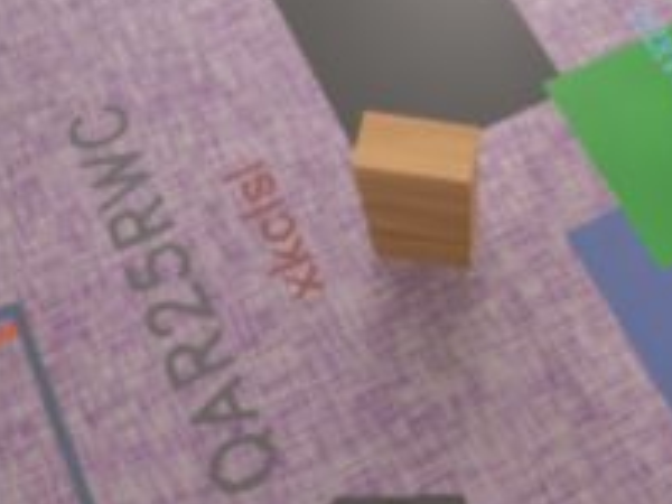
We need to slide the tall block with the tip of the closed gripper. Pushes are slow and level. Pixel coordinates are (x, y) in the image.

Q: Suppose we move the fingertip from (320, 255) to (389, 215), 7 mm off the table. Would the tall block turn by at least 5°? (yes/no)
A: yes
